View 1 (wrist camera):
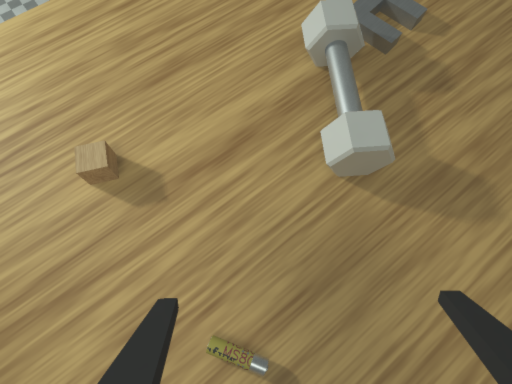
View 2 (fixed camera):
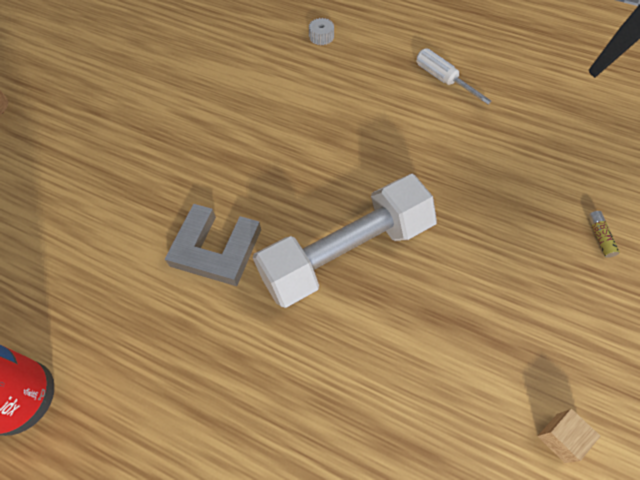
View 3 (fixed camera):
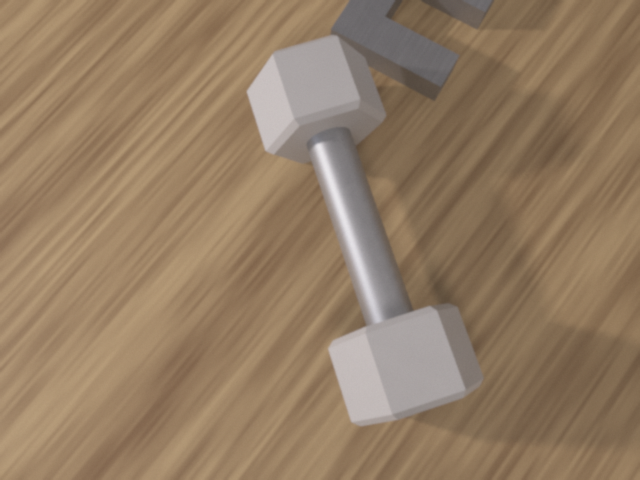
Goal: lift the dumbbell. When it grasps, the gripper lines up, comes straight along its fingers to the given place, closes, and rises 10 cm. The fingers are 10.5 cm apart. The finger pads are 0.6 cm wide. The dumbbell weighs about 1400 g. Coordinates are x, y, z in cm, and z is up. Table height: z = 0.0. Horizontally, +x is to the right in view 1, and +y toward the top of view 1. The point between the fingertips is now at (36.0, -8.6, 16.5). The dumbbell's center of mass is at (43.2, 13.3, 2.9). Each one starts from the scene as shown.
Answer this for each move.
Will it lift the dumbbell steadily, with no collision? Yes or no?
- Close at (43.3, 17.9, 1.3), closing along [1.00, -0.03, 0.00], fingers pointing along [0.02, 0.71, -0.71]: No
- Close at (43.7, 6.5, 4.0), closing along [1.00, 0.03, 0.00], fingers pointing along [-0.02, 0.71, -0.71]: No
